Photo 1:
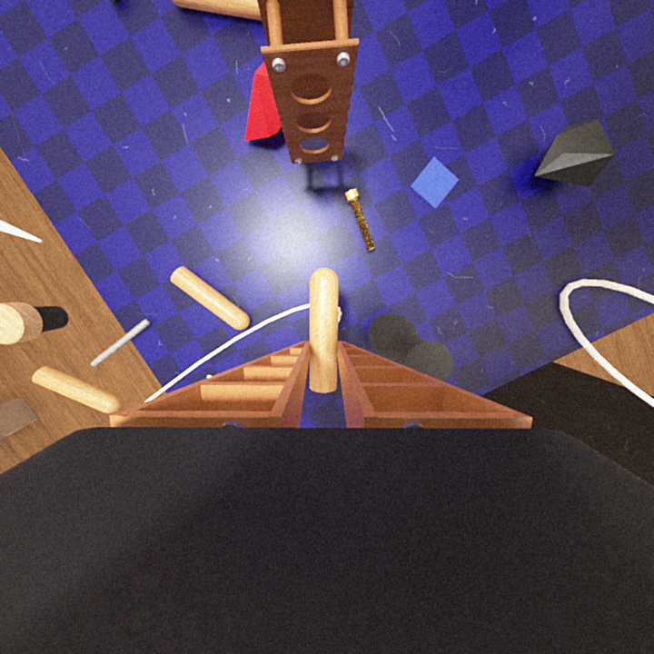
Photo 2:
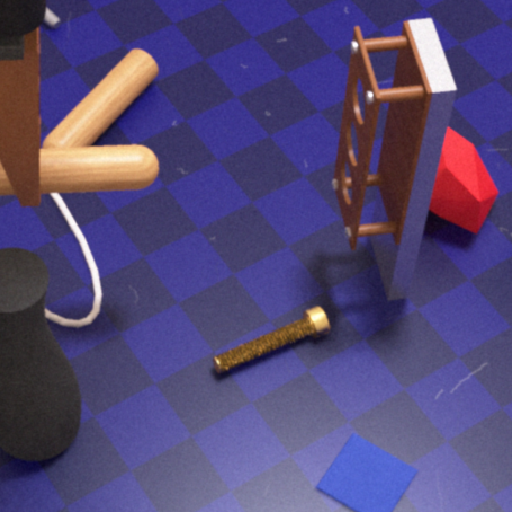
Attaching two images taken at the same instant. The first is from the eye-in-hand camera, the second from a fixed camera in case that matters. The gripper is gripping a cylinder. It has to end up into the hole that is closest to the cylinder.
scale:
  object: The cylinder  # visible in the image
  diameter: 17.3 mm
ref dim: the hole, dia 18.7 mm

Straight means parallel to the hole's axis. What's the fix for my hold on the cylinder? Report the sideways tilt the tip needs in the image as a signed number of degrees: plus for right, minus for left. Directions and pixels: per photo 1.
-5°

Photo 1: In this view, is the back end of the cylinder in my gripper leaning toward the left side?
Yes

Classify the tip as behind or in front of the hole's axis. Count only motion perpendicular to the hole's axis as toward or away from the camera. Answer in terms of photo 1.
Behind

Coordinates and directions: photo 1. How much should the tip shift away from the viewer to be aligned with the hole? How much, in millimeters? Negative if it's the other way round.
-1.8
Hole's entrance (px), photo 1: [313, 122]
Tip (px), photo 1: [324, 267]
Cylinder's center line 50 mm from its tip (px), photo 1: [323, 349]
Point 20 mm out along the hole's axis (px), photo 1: [316, 163]
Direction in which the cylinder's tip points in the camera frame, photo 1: [0.01, -0.99, -0.16]
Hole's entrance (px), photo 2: [352, 142]
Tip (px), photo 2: [158, 166]
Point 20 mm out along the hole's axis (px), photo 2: [302, 147]
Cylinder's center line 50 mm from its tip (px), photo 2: [28, 171]
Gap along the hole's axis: 77.0 mm
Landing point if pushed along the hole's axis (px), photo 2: [351, 144]
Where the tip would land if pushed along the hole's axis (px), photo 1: [312, 125]
